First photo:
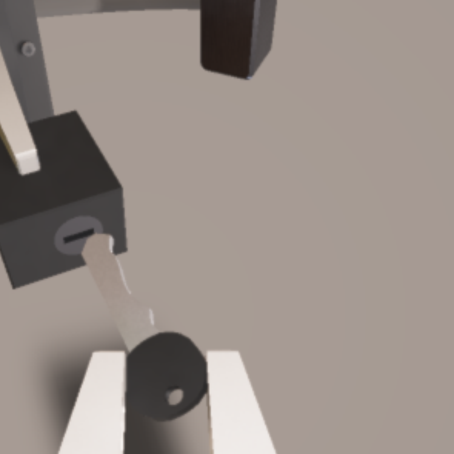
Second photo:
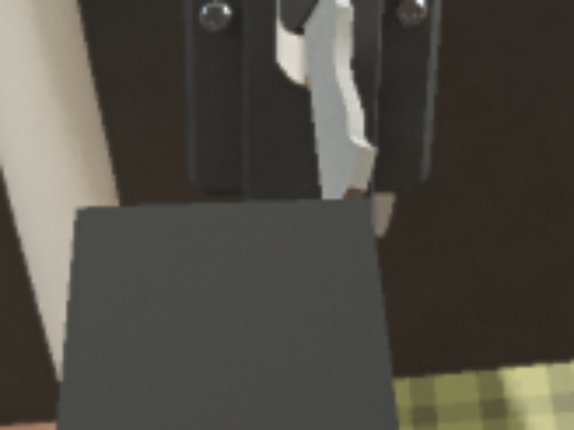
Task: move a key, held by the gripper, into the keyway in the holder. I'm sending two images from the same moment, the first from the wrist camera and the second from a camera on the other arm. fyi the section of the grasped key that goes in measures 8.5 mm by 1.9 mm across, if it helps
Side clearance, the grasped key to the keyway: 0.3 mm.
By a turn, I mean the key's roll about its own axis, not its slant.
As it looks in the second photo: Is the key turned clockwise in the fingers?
yes

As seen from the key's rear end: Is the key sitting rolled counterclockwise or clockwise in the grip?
counterclockwise

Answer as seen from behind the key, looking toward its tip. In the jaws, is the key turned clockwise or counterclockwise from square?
counterclockwise

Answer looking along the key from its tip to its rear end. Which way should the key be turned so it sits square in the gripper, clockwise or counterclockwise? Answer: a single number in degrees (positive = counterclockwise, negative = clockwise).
+22
